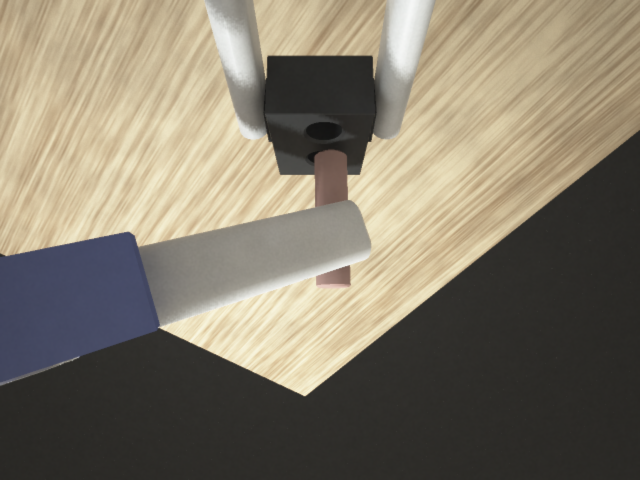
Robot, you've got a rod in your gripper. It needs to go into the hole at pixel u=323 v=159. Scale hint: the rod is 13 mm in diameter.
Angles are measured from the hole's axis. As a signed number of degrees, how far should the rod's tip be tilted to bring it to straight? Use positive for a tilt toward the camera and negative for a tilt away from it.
-4°
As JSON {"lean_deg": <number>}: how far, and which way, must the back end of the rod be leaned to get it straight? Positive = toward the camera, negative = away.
{"lean_deg": 4}
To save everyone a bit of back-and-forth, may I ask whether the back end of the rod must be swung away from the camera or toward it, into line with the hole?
Toward
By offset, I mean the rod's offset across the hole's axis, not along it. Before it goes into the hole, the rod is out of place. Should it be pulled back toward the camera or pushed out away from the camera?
Pushed out
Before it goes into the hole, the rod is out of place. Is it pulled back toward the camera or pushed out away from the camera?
Pulled back
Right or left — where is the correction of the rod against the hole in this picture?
Left
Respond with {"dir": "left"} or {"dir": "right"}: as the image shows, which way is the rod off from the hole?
{"dir": "right"}
